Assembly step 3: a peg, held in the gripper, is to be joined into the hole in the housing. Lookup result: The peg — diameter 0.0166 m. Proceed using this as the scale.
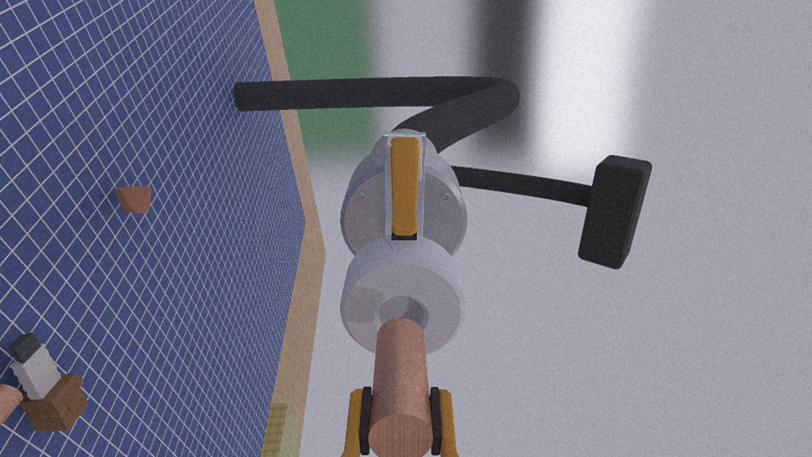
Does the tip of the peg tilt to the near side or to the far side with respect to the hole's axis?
Far side
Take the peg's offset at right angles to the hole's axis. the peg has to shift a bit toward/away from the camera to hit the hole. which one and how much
away, 5.0 mm
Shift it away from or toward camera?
Away
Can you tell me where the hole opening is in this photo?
[401, 317]
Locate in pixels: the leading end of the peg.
[400, 338]
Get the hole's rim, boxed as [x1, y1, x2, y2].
[378, 299, 424, 335]
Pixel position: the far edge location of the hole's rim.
[401, 335]
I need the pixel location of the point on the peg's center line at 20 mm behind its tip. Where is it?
[400, 377]
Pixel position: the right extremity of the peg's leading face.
[424, 338]
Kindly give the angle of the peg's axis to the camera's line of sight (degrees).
35
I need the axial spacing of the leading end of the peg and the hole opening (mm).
18.0
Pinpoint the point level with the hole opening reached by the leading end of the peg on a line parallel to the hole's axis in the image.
[400, 307]
